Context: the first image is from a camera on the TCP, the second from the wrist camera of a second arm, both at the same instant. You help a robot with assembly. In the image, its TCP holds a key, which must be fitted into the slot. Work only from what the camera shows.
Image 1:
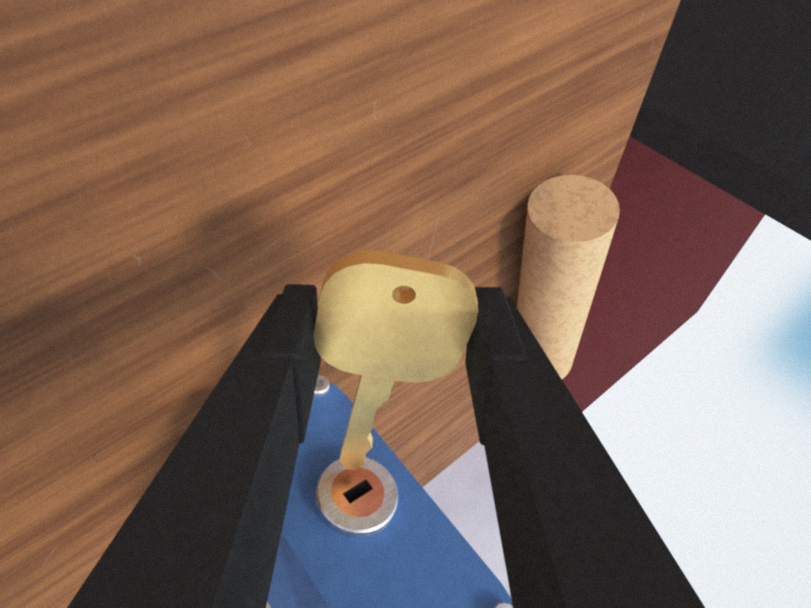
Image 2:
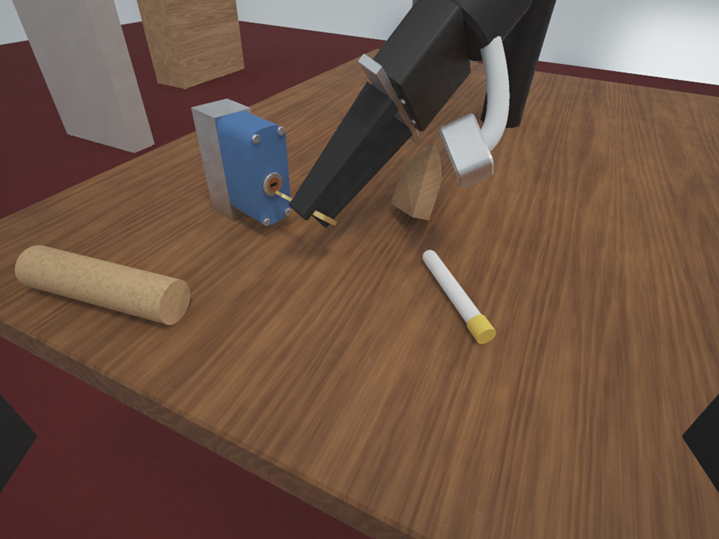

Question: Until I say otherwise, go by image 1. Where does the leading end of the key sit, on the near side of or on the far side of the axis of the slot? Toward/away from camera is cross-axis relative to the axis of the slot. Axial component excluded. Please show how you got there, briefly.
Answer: Image 1: tip at (351, 464), slot at (358, 491)
Image 2: tip at (276, 192), slot at (273, 184)
Let g be the gap along the axis, d the offset away from image 1's camera, and s the offset to the right in image 1
s ≈ -3.2 mm
In image 1 it looks 5.0 mm out along the axis: 0.5 g + 0.86 d + 0.02 s = 5.0
In image 2 it looks 4.4 mm out along the axis: 0.7 g - 0.13 d - 0.7 s = 4.4
Solving: g = 3.8 mm, d = 3.7 mm
Answer: far side
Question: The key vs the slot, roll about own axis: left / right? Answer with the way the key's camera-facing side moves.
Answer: left
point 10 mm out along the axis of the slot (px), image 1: (365, 468)
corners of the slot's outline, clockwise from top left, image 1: (342, 493), (365, 479), (373, 488), (349, 504)
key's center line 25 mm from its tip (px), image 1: (371, 398)
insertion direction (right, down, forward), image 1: [-0.22, 0.73, 0.65]
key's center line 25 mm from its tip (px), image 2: (297, 203)
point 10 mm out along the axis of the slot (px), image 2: (281, 188)
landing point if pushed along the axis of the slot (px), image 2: (273, 190)
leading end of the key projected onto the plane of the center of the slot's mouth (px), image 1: (349, 473)
